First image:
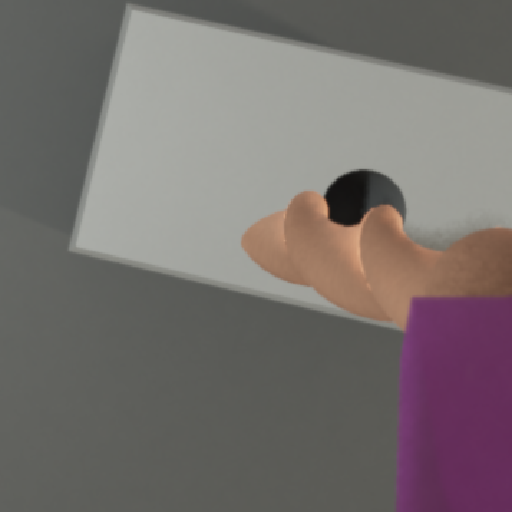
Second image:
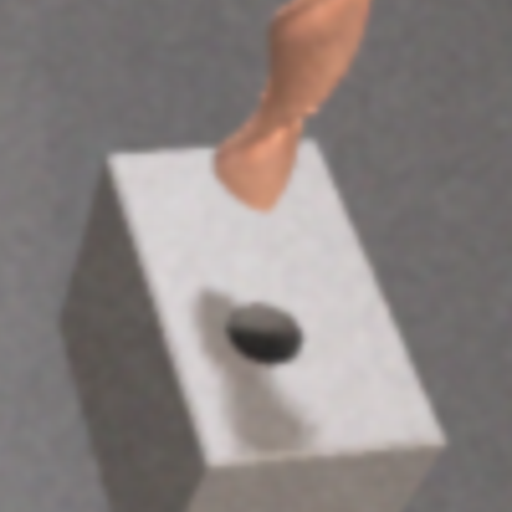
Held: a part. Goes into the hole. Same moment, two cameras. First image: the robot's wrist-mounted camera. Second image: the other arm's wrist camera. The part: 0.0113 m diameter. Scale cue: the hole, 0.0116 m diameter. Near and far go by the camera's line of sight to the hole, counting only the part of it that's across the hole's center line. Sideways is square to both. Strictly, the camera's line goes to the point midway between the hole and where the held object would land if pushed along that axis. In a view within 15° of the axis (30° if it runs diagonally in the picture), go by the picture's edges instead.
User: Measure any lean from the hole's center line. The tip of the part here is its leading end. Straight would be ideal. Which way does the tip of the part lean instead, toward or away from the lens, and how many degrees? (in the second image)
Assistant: Away from the lens, 6°
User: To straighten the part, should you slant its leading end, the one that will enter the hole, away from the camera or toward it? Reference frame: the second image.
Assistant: toward
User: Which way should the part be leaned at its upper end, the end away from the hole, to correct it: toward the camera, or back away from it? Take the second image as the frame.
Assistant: Back away from it
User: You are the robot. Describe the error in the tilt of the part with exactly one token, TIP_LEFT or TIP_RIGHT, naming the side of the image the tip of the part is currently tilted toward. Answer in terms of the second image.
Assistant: TIP_LEFT
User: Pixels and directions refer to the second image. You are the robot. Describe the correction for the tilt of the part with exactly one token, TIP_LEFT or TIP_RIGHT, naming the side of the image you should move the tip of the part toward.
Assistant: TIP_RIGHT
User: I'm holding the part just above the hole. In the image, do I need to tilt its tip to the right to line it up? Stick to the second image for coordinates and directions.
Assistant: Yes
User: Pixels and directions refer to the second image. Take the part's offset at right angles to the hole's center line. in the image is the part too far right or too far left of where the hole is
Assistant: too far left
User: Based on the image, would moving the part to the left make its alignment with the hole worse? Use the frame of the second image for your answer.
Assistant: Yes
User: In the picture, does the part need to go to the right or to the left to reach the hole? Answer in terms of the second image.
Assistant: It needs to go to the right.
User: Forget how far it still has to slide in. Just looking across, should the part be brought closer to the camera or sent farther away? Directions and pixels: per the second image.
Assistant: closer
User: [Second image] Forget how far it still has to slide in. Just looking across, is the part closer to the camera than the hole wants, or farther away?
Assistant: farther away
